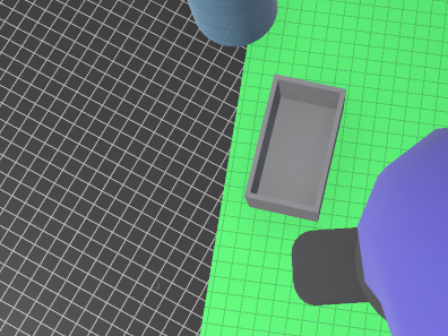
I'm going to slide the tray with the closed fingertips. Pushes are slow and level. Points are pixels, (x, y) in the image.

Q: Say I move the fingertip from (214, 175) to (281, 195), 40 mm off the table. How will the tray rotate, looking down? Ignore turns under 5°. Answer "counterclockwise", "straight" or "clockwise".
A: counterclockwise
